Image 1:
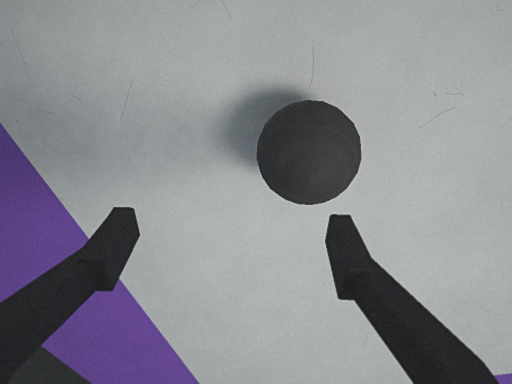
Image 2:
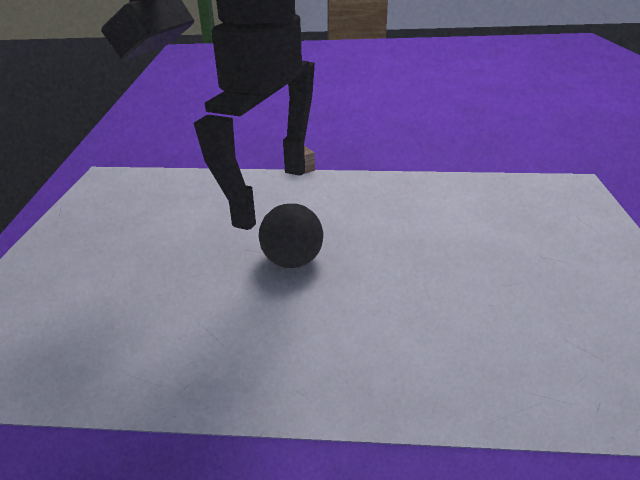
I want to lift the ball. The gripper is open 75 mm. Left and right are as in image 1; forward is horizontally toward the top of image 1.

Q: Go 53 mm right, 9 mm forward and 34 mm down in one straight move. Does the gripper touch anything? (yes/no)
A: no
